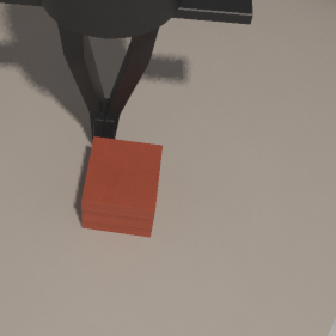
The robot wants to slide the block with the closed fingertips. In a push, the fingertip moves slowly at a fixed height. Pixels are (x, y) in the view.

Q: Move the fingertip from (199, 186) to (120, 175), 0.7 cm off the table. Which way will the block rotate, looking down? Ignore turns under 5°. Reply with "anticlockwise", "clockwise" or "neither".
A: anticlockwise
